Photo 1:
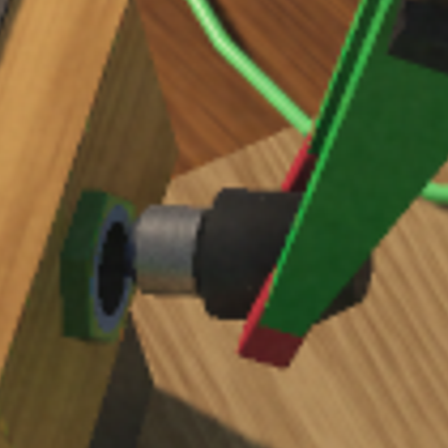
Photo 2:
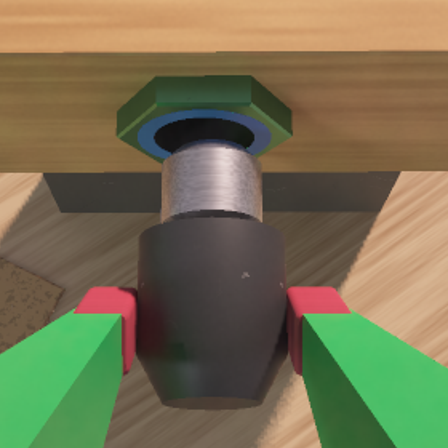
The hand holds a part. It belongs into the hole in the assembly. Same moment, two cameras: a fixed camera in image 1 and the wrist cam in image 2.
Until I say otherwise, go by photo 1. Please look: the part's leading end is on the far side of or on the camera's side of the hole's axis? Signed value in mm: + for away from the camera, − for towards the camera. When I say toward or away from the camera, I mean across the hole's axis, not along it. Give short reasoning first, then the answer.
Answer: Photo 1: tip at (136,248), hole at (113,268)
Photo 2: tip at (211,153), hole at (204,138)
Let g be the gap along the axis, d the offset away from photo 1's camera, and s the offset downward in photo 1
s ≈ -3.5 mm
In photo 1 it looks 3.3 mm out along the axis: 0.96 g + 0.29 d = 3.3
In photo 2 it looks 1.2 mm across the axis (right is positive): 0.59 d - 0.81 s = 1.2
Solving: g = 4.3 mm, d = -2.8 mm
So: -2.8
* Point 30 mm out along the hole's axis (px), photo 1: (291,277)
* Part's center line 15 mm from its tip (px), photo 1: (225,253)
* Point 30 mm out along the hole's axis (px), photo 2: (204,323)
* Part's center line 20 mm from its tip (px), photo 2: (211,279)
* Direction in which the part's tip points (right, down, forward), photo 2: [0.00, -0.96, 0.27]
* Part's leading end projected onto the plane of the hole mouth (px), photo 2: (211,127)
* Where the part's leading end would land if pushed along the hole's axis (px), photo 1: (110,247)
